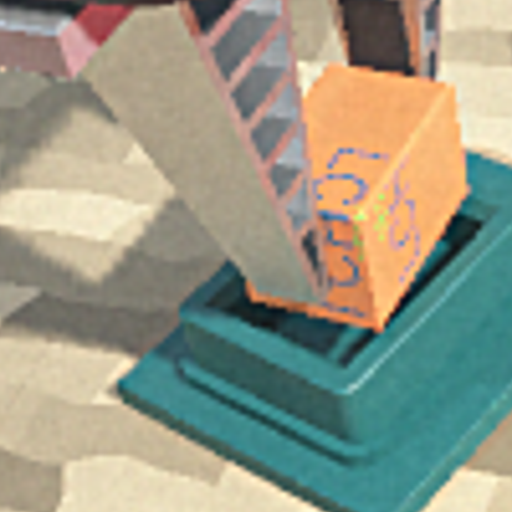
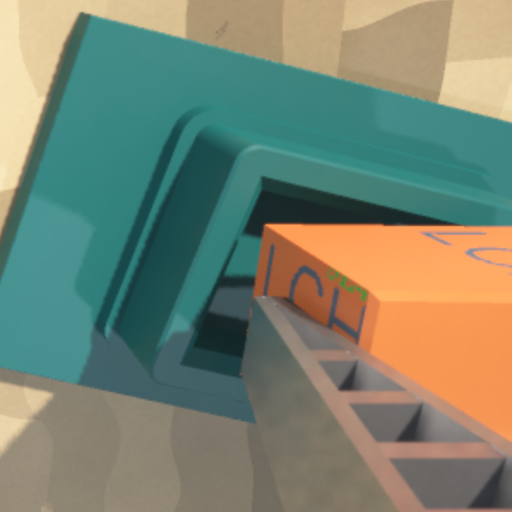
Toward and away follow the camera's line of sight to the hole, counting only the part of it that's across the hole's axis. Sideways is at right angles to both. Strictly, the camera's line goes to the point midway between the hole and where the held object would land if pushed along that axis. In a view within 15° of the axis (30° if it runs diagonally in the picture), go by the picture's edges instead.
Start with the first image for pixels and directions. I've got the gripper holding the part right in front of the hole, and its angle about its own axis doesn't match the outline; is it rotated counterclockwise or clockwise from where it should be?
It's rotated 14° counterclockwise from where it should be.
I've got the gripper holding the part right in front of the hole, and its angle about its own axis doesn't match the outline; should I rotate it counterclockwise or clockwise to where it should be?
Rotate it 14° clockwise.
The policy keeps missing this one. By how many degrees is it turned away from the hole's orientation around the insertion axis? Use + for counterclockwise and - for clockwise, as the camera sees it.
14°
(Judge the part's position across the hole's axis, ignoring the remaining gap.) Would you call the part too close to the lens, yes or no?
Yes
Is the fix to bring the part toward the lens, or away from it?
Away from the lens, 1.5 mm.
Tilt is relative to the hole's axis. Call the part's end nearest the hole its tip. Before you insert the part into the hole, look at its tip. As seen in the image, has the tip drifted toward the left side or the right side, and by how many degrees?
The left side, 3 degrees
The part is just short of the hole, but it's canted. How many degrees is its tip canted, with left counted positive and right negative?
+3°
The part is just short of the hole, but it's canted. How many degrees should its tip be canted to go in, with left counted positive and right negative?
-3°
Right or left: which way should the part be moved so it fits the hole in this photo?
left
